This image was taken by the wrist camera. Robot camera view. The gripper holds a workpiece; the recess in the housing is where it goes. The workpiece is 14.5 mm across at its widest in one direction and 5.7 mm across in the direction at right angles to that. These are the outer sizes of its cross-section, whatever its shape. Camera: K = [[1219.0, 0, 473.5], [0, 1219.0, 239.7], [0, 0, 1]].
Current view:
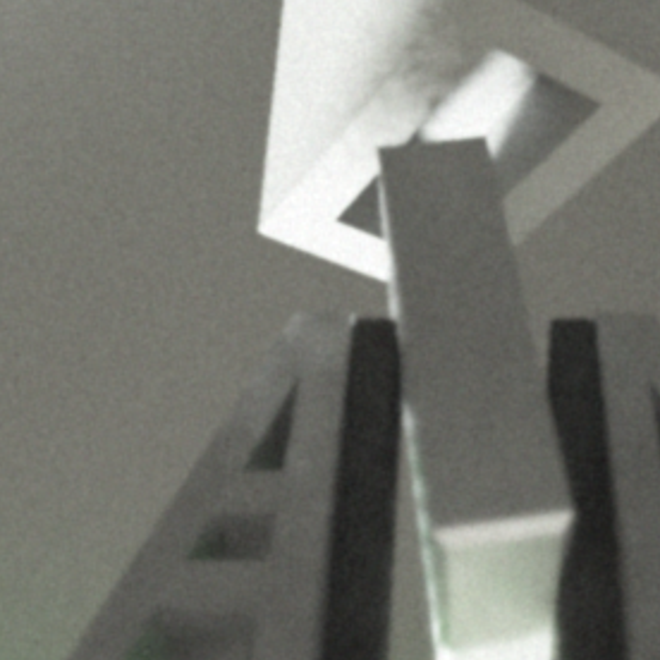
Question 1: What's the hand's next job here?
Tilt the workpiece's rear end 7 degrees left and 2 degrees to the far side, pivoting on its tip. Turn it 35 degrees clockwise, as seen from its rear end. Shift the workpiece 2 mm right and 2 mm to the near side. Then push it straight in.
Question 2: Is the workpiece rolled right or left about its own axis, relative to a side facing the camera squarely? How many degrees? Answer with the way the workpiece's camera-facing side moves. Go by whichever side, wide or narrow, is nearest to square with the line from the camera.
right, 5 degrees
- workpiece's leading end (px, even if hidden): (433, 227)
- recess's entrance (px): (460, 165)
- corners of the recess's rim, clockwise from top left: (492, 47), (603, 104), (435, 262), (331, 221)
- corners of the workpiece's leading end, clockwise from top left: (385, 145), (474, 135), (475, 298), (398, 307)
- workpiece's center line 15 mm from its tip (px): (475, 460)
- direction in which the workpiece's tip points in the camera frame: [-0.15, -0.74, 0.65]
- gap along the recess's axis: 2 mm
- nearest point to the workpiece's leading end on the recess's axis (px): (461, 199)
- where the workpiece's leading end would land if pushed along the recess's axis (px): (433, 194)
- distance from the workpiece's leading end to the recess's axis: 3 mm
